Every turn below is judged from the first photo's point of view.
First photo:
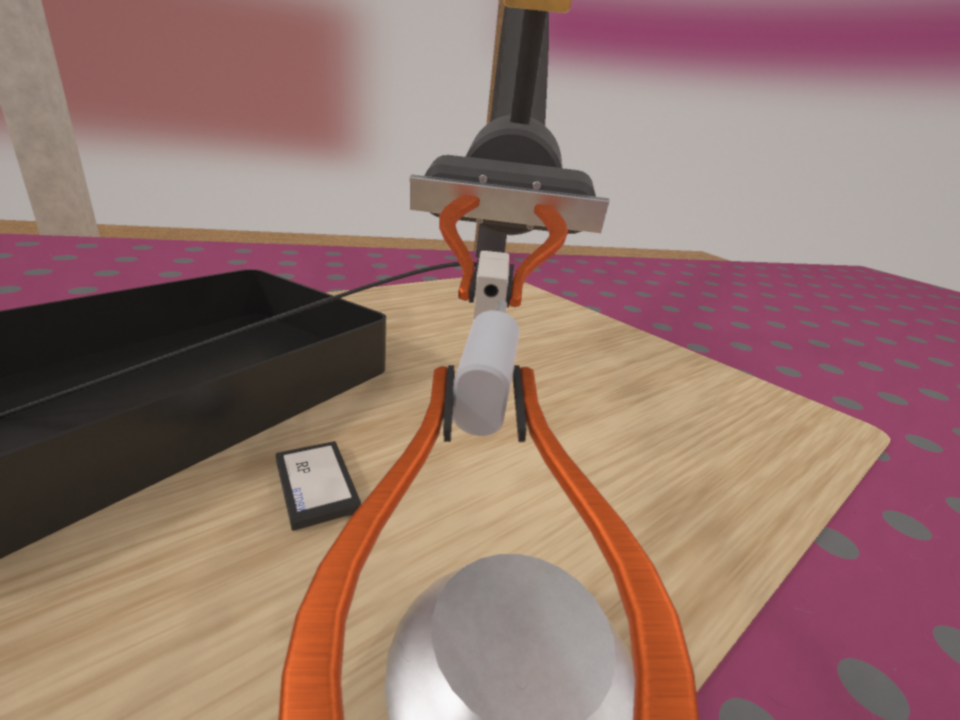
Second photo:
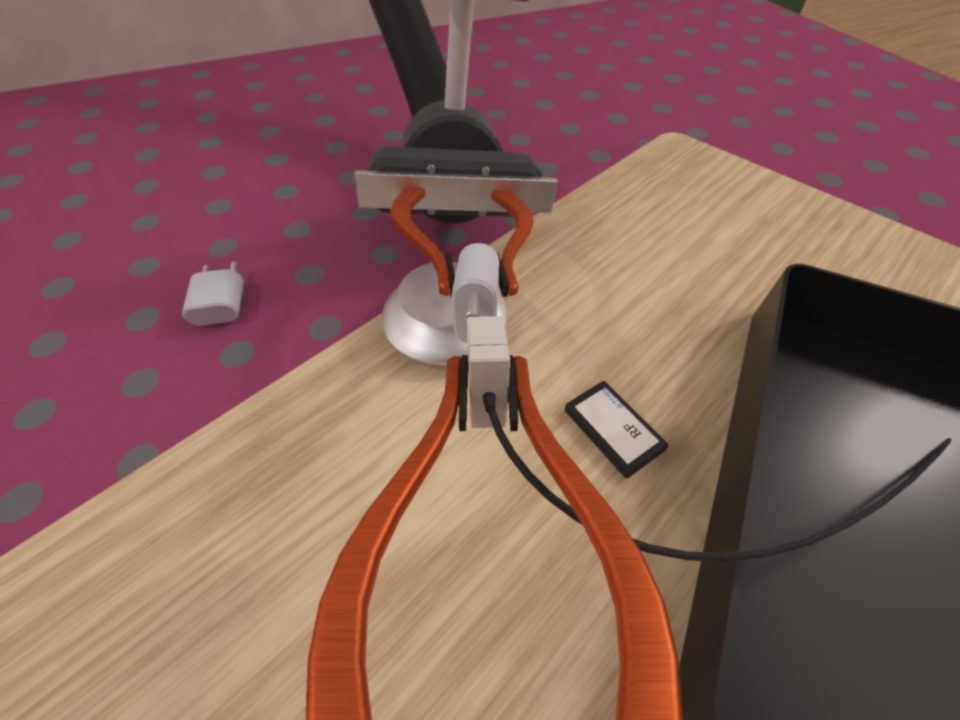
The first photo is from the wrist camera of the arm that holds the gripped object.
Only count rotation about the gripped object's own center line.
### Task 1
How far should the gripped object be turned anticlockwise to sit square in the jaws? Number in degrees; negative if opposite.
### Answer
5
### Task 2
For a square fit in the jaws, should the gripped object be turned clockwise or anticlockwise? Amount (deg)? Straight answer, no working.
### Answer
5° anticlockwise
